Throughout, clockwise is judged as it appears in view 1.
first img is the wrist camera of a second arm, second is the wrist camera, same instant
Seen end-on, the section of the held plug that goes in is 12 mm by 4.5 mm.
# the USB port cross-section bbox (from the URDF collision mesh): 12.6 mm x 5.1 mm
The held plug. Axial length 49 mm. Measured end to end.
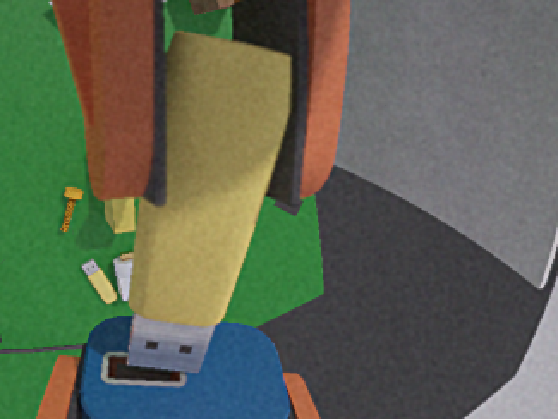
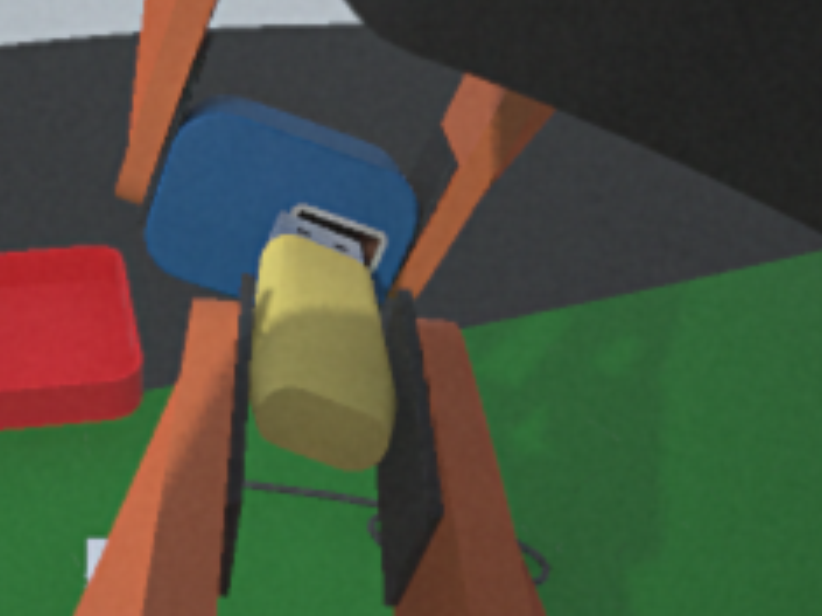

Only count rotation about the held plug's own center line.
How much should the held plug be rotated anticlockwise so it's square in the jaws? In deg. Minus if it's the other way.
17

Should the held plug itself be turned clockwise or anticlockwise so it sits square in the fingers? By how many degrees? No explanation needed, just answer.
17 deg anticlockwise
